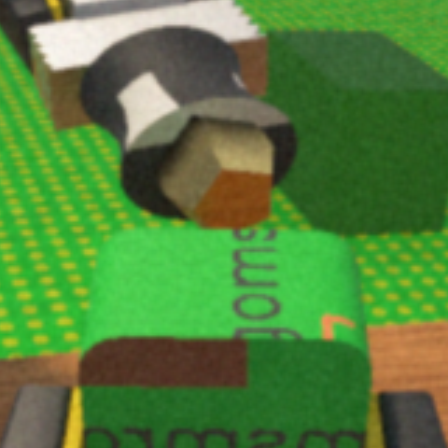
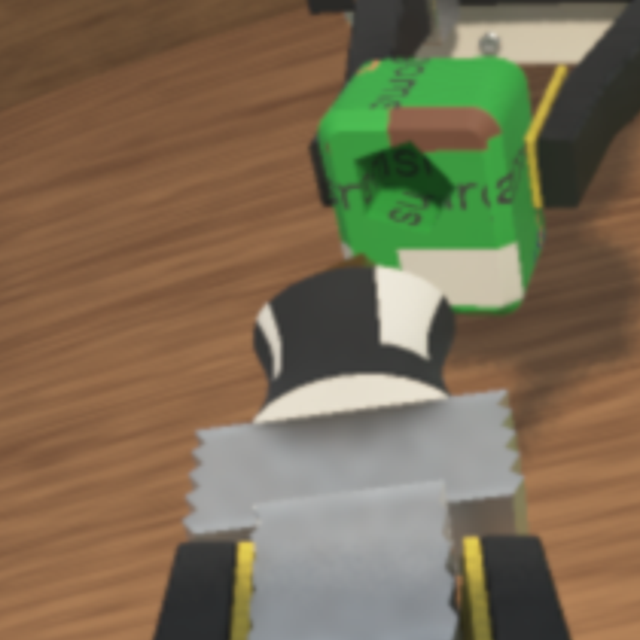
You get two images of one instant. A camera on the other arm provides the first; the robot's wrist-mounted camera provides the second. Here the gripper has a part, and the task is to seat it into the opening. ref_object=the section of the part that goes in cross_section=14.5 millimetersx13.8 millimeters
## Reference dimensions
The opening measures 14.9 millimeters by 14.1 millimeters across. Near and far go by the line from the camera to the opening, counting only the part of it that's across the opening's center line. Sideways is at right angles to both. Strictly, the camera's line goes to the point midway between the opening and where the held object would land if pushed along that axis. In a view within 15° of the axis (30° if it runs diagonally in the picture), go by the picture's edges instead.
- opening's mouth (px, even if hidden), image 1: (238, 308)
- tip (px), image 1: (236, 202)
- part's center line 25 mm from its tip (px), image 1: (178, 109)
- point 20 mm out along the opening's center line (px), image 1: (238, 209)
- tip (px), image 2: (353, 291)
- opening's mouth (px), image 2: (402, 187)
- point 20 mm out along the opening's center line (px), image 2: (359, 261)
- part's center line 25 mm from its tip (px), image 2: (355, 402)
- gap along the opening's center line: 24.4 mm
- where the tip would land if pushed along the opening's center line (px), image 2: (405, 198)
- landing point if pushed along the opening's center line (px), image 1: (236, 321)
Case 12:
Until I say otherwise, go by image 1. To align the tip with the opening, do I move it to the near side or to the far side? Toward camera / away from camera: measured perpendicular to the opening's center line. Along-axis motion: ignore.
near side
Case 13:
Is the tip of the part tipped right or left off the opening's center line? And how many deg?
19 degrees right
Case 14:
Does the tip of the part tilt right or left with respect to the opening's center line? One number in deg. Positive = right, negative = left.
19
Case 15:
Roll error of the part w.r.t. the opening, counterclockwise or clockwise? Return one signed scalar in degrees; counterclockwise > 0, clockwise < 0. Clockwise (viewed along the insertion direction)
-1
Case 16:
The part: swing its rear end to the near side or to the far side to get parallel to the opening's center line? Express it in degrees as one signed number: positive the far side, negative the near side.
2
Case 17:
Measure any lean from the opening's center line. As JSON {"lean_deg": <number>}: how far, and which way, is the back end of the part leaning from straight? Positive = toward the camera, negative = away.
{"lean_deg": 2}
